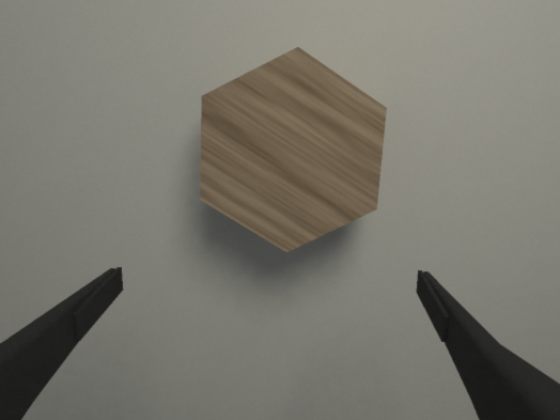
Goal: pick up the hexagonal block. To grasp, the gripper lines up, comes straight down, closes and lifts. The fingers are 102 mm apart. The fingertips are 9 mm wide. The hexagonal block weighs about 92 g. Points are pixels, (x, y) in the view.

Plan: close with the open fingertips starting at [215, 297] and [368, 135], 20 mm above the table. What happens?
A finger hits the hexagonal block on the way in.
